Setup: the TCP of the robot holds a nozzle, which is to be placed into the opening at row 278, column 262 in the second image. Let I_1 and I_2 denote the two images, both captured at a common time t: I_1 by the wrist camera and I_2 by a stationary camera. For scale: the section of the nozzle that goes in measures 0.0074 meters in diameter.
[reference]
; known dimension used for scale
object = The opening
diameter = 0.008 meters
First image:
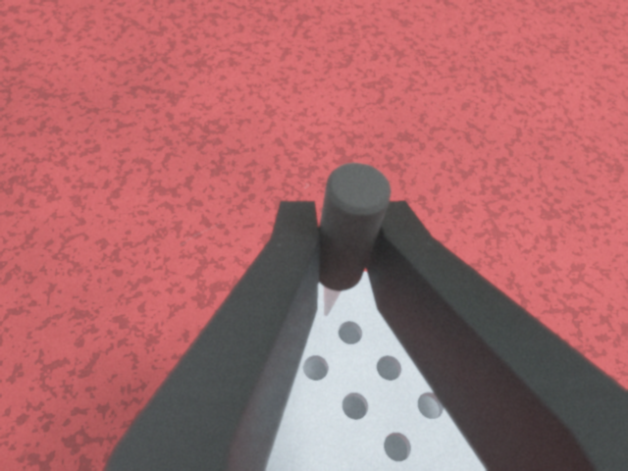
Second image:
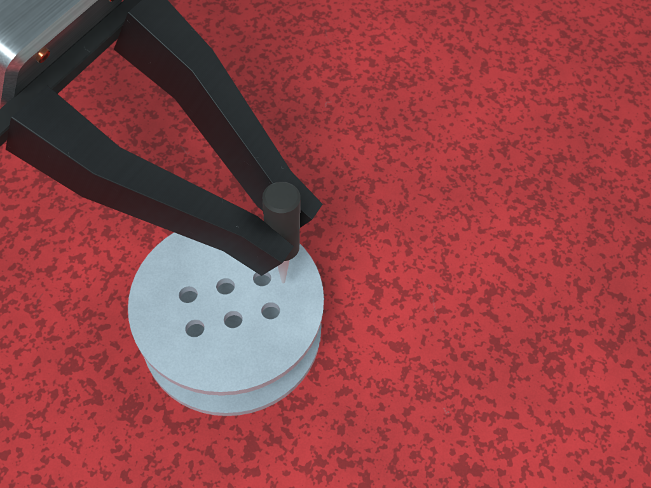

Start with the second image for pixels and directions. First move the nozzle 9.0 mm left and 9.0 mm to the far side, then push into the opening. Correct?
Yes. It's already straight, so go ahead.
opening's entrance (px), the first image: (315, 367)
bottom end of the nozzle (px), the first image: (326, 313)
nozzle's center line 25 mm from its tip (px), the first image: (336, 275)
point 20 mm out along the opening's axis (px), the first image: (321, 345)
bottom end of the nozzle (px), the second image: (283, 281)
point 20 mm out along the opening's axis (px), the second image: (260, 255)
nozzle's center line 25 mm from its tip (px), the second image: (282, 251)
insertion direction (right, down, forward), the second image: [-0.04, 0.51, 0.86]
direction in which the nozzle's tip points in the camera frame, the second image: [-0.04, 0.51, 0.86]
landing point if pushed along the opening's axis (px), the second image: (283, 295)
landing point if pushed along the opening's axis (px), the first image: (322, 329)
